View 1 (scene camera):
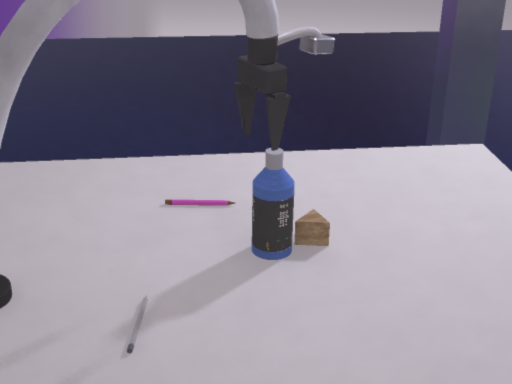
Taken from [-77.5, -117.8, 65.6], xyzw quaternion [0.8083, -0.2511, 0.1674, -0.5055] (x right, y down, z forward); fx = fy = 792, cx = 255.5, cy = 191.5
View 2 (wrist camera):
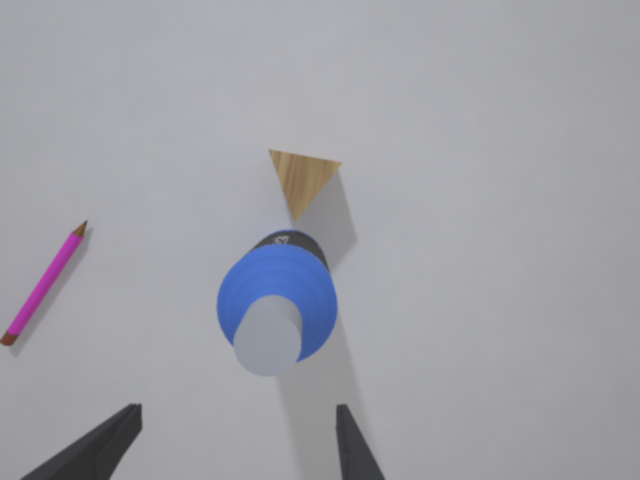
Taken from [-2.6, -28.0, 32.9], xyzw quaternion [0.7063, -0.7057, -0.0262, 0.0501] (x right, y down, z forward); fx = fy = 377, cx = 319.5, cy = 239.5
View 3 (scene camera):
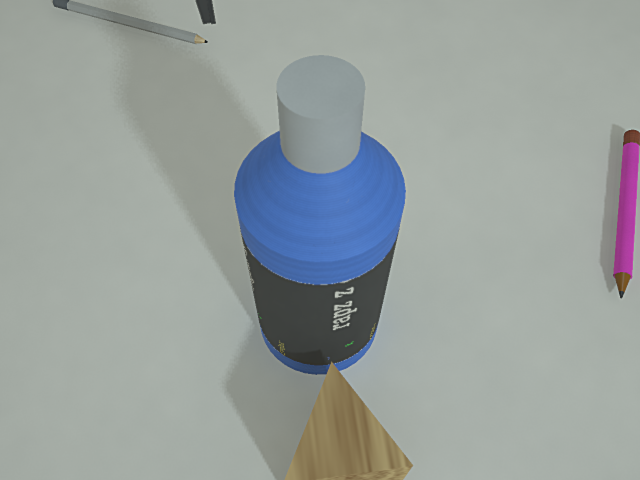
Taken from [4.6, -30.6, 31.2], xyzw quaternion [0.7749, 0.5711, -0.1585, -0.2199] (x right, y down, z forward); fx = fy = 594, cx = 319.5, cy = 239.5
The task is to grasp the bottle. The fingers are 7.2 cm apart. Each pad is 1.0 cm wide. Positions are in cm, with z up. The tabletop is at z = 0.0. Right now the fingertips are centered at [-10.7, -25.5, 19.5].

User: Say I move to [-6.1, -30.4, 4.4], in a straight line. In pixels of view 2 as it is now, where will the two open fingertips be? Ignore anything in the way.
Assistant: [292, 243] and [386, 245]

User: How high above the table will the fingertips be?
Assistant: 4.4 cm

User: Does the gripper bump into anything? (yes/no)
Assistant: yes

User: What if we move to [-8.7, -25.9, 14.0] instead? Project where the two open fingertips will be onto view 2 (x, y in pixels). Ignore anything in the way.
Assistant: [195, 316] and [335, 317]

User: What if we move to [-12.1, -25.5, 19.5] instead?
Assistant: [144, 451] and [335, 451]

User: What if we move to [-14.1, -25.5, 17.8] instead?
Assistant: [163, 467] and [332, 466]

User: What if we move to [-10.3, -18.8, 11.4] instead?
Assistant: [86, 331] and [212, 332]

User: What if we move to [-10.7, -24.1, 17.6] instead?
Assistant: [128, 391] and [300, 392]

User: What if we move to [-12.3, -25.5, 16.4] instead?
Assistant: [173, 408] and [330, 409]

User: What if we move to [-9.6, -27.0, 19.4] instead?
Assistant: [184, 386] and [377, 387]

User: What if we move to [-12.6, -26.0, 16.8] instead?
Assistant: [183, 420] and [343, 421]
